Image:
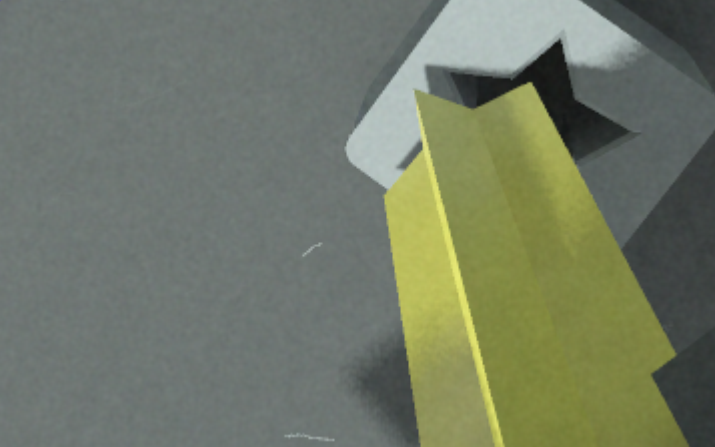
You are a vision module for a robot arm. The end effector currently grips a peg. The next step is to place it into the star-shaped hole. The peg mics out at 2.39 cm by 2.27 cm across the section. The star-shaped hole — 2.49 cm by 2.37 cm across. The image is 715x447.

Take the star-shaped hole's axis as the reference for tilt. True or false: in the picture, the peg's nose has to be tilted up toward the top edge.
False
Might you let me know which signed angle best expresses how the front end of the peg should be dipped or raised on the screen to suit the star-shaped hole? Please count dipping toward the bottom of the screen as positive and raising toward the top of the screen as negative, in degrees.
+4.0°
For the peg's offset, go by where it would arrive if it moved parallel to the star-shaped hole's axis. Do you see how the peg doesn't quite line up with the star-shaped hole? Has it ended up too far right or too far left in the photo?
It's ended up too far left.
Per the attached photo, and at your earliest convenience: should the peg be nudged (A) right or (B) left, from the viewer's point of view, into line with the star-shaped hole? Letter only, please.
A
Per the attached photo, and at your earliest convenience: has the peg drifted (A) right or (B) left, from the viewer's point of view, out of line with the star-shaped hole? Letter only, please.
B
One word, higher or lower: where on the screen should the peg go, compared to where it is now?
higher
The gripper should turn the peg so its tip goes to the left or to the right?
So the tip goes to the right.
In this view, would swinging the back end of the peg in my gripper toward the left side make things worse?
No
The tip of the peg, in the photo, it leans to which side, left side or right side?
left
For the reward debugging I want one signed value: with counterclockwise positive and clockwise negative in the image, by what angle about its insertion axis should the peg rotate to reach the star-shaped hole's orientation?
15.6°
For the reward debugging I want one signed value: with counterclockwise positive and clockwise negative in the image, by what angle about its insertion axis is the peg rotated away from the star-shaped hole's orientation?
-15.6°
